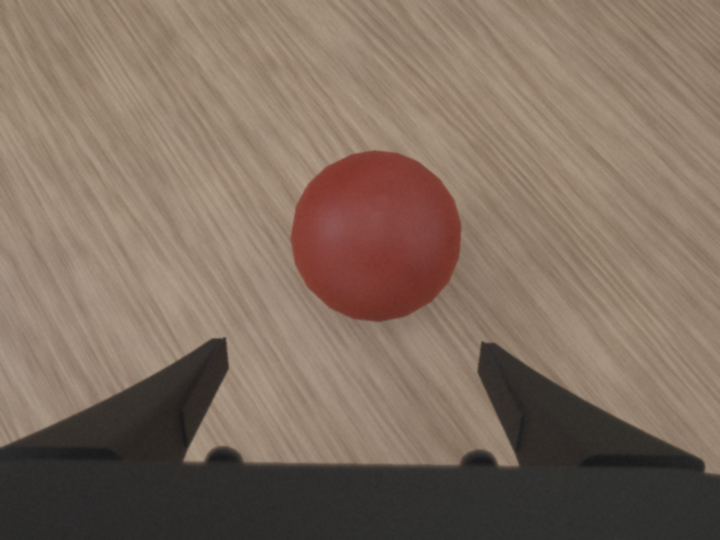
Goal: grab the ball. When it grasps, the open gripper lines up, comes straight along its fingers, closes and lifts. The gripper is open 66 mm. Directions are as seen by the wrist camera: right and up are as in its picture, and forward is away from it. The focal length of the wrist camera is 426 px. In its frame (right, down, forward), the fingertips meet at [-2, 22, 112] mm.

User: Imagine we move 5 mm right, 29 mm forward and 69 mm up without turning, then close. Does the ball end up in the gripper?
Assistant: No.

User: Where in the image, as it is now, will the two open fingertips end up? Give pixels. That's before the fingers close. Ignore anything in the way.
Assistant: [269, 126] and [469, 130]

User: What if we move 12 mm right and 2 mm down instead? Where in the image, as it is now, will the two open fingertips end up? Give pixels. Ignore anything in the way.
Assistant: [273, 361] and [524, 365]

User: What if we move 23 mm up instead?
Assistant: [228, 265] and [478, 270]

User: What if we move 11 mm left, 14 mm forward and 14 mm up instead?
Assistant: [206, 295] and [430, 299]

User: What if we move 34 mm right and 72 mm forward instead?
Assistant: [358, 320] and [510, 322]

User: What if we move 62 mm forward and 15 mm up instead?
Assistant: [275, 285] and [436, 288]

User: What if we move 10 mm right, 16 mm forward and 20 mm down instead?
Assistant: [277, 407] and [496, 411]

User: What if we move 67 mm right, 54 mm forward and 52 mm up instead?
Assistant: [442, 190] and [611, 194]
